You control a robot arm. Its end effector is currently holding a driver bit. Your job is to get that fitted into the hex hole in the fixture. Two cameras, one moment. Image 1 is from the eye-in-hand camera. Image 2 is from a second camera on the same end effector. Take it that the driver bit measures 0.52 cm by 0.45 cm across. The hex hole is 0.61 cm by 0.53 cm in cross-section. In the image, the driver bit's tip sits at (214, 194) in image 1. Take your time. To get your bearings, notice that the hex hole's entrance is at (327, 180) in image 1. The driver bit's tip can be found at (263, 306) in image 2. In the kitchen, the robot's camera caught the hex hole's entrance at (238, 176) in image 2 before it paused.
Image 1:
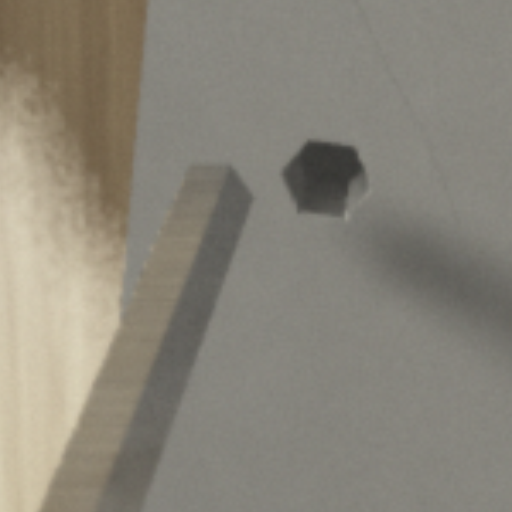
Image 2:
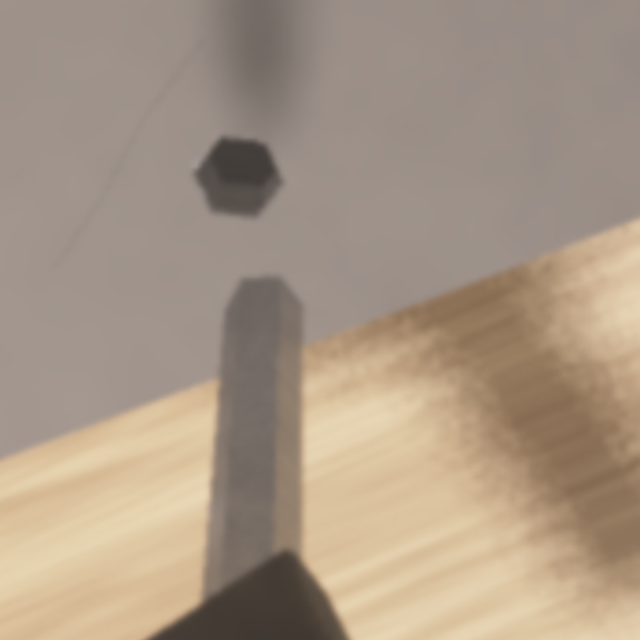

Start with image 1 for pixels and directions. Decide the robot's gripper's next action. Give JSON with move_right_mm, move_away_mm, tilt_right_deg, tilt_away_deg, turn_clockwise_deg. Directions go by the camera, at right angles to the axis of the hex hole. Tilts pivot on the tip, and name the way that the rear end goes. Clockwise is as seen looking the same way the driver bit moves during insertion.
{"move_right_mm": 7.0, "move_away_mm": 0.1, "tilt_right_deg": 3, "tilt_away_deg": -3, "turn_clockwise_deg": 11}

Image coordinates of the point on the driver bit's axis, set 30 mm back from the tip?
(120, 433)

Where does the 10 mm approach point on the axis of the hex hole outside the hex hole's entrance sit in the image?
(317, 241)

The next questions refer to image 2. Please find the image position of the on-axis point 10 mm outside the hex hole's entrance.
(224, 226)

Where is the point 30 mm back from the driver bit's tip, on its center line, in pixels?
(254, 533)

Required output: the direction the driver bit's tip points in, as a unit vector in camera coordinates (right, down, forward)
[0.07, -0.52, 0.85]

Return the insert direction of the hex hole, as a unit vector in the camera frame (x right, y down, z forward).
[0.13, -0.48, 0.87]

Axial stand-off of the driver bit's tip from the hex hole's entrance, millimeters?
6.8 mm

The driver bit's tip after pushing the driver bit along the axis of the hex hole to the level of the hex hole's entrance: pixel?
(271, 270)

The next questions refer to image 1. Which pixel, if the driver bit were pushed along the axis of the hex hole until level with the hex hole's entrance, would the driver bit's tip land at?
(225, 154)

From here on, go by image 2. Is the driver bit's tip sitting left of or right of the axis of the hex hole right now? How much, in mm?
Right, 3.7 mm

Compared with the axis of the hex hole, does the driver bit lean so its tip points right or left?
Left
